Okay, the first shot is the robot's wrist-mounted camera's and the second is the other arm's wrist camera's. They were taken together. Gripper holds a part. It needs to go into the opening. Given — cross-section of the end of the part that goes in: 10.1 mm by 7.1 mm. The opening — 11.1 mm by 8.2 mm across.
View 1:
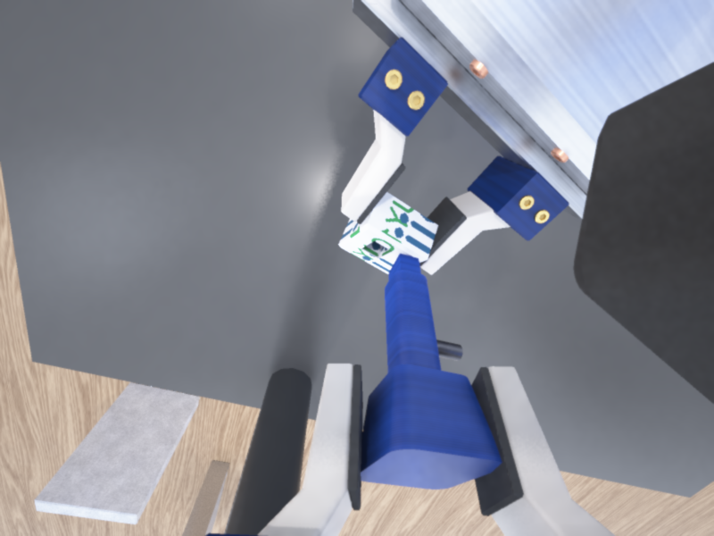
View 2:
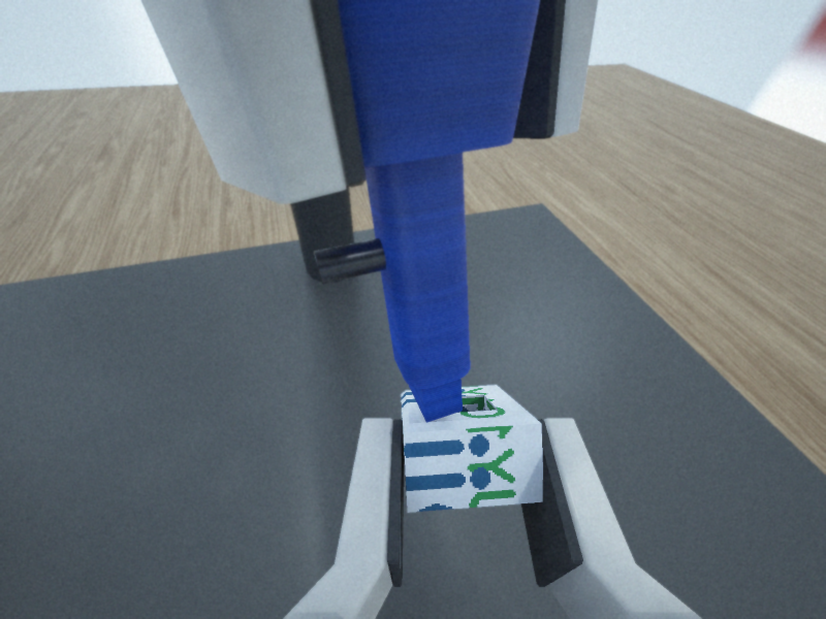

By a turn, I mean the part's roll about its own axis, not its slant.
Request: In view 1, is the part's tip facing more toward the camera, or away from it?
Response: Away
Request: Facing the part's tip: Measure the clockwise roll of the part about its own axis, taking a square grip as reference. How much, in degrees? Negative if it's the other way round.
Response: -20
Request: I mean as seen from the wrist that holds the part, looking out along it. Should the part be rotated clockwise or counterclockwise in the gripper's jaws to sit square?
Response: Counterclockwise
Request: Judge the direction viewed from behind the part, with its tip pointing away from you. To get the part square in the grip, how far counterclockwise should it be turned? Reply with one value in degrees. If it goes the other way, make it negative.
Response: +20
